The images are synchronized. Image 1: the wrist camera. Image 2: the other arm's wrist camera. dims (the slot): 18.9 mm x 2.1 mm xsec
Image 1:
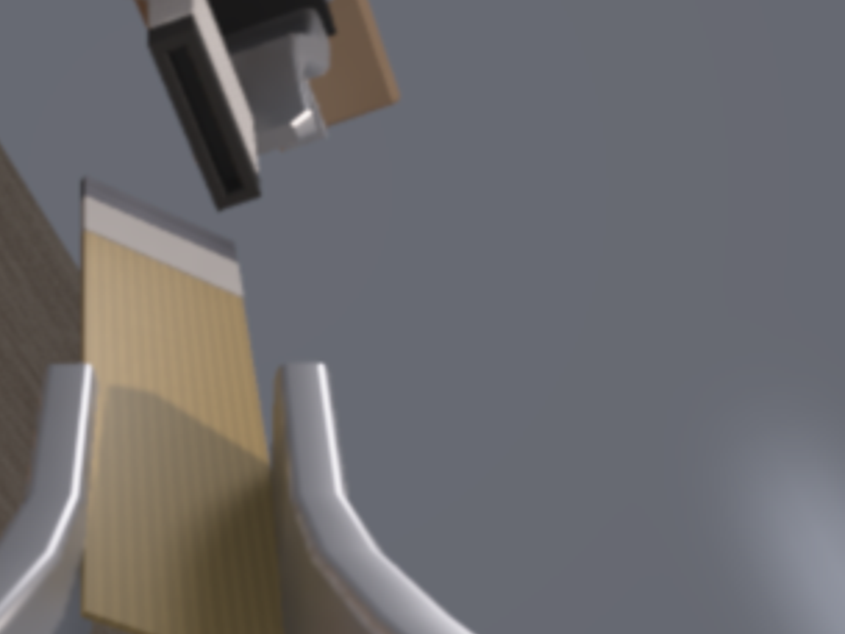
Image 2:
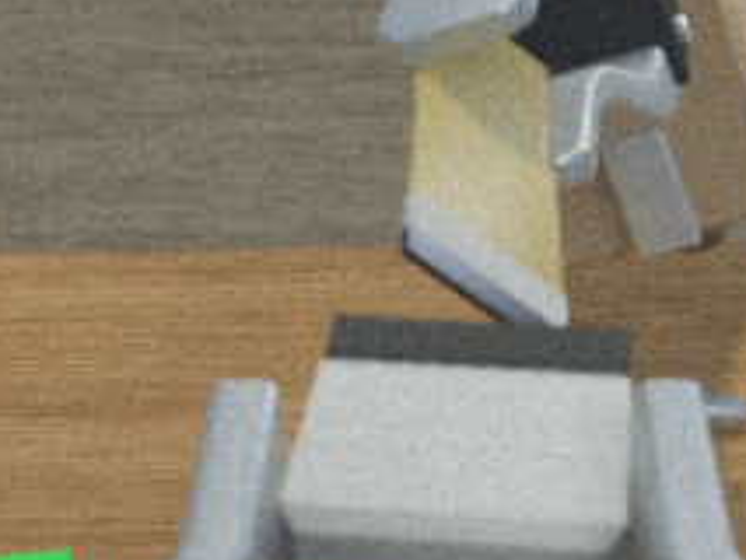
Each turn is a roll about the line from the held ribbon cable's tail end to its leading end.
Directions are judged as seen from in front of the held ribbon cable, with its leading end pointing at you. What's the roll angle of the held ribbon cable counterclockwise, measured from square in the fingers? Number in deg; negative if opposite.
30
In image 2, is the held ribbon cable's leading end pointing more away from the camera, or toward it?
toward
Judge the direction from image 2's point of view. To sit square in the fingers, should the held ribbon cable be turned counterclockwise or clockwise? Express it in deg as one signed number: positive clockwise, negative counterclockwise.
30
